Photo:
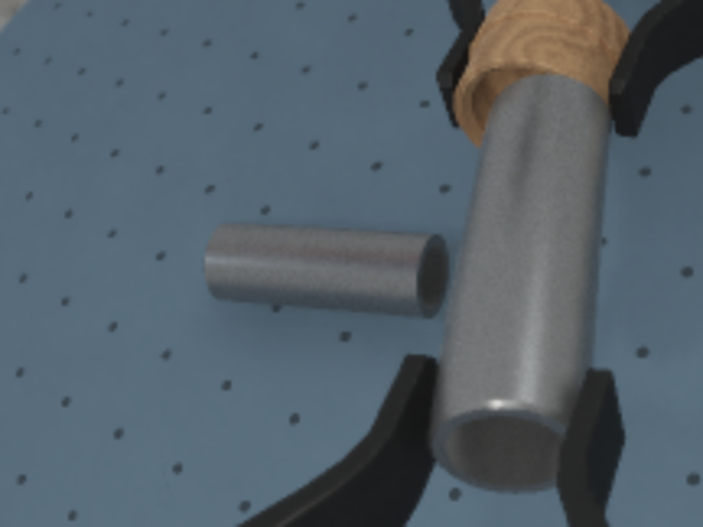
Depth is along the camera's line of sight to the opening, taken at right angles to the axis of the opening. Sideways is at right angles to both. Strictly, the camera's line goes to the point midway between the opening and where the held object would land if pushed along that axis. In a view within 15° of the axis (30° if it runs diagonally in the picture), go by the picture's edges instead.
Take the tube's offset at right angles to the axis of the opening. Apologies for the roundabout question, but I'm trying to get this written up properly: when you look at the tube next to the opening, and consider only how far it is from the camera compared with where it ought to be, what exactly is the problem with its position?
It's too close to the camera
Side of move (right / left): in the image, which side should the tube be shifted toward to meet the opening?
Left
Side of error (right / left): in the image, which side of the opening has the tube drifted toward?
Right
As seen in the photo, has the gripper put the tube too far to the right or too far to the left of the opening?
It has put it too far to the right.
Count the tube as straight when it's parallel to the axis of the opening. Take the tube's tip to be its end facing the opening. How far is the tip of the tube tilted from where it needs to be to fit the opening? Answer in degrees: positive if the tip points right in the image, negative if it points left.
-8.1°
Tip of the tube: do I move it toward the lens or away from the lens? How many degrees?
Toward the lens, 9.1°
